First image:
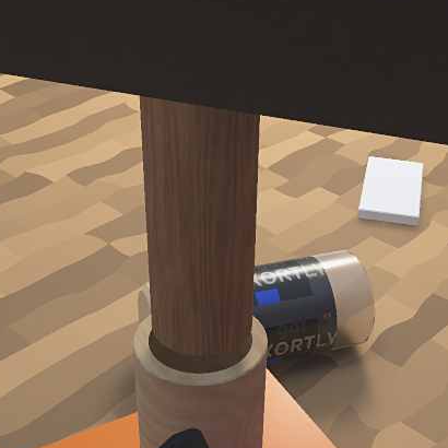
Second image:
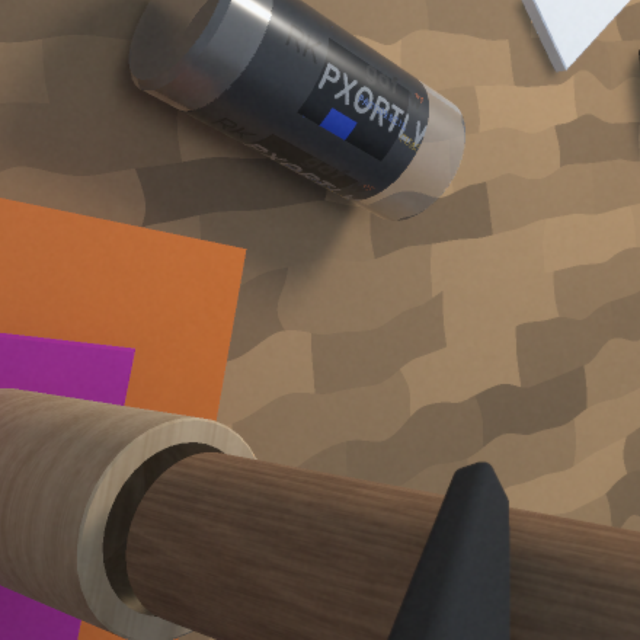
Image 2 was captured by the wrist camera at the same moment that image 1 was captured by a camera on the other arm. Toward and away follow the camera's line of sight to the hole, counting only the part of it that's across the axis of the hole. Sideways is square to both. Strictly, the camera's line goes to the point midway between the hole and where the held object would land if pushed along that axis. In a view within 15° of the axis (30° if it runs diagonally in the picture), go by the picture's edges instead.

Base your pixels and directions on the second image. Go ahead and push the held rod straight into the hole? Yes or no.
Yes. It's lined up and straight, so slide it straight in.
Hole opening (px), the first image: [200, 338]
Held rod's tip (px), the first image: [202, 323]
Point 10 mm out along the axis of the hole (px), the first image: [200, 306]
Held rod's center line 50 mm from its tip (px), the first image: [200, 130]
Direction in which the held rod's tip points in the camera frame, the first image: [-0.07, 0.80, 0.59]
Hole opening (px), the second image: [179, 527]
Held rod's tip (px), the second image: [199, 535]
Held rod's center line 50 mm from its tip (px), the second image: [434, 600]
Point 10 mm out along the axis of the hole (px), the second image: [217, 537]
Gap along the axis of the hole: 5.0 mm
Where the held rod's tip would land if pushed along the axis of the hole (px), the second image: [181, 529]
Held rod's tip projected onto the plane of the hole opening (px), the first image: [202, 339]
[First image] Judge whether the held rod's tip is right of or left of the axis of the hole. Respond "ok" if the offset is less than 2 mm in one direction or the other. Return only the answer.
ok
